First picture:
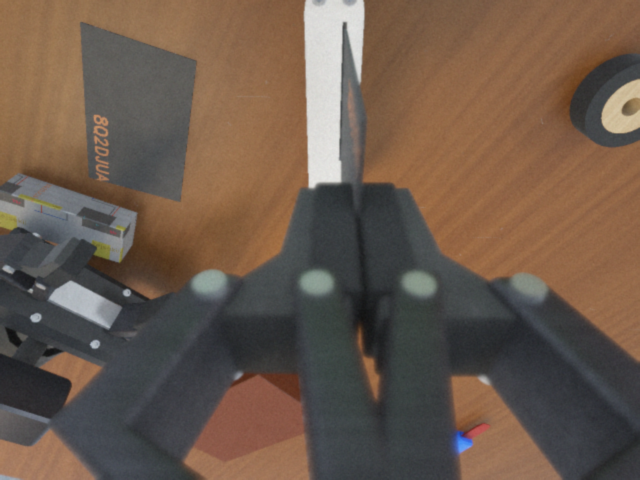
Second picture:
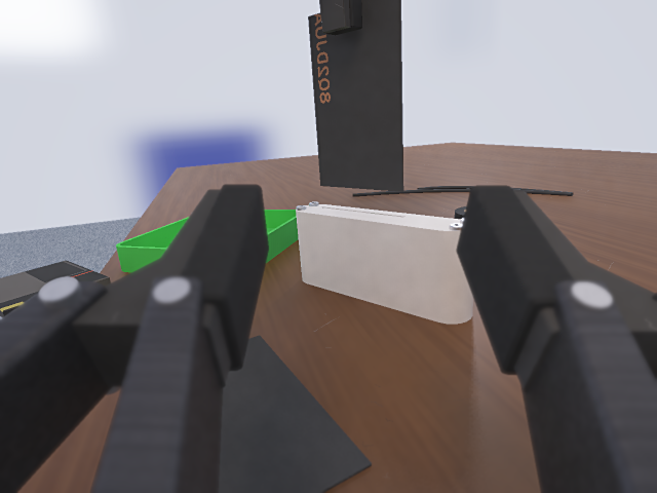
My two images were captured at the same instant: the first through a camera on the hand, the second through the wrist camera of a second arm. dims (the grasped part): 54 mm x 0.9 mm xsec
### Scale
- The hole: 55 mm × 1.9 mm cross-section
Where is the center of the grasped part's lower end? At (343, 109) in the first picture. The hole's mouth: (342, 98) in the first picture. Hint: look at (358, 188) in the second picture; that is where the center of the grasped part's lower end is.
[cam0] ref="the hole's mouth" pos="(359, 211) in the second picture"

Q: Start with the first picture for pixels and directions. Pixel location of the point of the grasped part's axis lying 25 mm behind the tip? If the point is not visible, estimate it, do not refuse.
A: (345, 134)
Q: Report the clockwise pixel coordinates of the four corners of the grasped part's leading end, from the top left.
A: (344, 33), (347, 33), (342, 170), (340, 170)
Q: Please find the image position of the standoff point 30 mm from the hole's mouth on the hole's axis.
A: (344, 126)
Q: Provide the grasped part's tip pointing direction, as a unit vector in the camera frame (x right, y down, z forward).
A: [0.02, -0.61, 0.79]
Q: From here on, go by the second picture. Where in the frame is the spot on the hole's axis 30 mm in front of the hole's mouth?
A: (357, 154)
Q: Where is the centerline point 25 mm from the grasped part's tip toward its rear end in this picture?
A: (356, 139)
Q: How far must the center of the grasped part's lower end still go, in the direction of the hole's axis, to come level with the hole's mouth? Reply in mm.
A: 12.4 mm
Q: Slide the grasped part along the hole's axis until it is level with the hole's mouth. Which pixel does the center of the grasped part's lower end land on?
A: (359, 211)
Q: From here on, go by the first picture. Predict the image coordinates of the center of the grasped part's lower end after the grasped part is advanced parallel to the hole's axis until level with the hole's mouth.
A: (342, 98)
